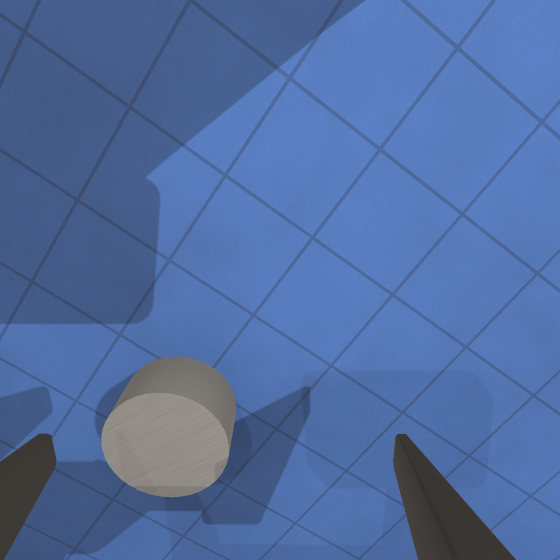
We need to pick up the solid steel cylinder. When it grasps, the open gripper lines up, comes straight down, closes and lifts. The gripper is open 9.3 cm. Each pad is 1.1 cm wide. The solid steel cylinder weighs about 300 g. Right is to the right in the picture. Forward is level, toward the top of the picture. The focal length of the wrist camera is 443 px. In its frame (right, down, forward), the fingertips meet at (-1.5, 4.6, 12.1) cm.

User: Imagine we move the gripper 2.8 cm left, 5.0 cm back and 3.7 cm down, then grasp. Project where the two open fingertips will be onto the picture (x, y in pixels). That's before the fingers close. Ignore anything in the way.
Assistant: (51, 485) and (288, 486)

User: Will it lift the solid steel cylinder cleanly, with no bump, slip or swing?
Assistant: No.
